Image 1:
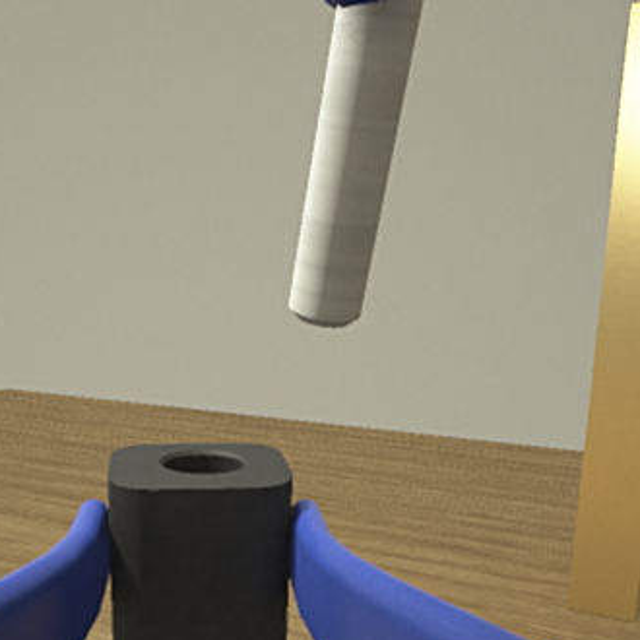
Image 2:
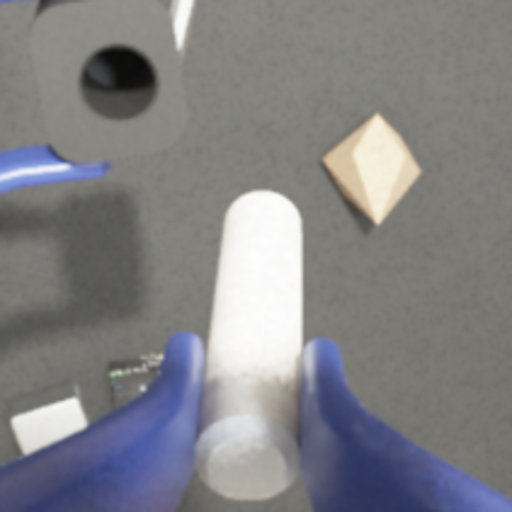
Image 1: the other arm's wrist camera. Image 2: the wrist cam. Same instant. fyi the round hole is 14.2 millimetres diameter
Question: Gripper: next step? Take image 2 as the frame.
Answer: Swing the grasped peg's back end 11.4° right and 4.0° closer to the camera, pivoting on its tip. Shift the grasped peg 17.8 mm left and 27.2 mm closer to the camera. Then guide it straight in.
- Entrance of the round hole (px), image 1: x=203, y=461
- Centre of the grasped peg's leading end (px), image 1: x=322, y=319
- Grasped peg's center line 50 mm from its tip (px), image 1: x=375, y=29
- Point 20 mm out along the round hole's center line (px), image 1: x=203, y=346
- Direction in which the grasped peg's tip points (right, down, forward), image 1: [-0.11, 0.88, 0.46]
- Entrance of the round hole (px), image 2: x=118, y=85
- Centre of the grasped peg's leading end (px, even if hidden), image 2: x=262, y=222
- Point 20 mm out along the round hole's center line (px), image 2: x=121, y=109
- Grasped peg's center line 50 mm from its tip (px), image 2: x=252, y=376
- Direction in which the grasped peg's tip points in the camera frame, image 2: [0.05, -0.50, 0.87]
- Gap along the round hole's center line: 21.7 mm
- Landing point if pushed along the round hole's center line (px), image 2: x=246, y=187
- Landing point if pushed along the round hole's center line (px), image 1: x=318, y=429

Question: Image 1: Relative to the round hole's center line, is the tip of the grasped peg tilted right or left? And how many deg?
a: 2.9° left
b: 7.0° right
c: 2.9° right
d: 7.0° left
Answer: d

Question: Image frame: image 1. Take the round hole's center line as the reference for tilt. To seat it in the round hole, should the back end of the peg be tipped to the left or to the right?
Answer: left
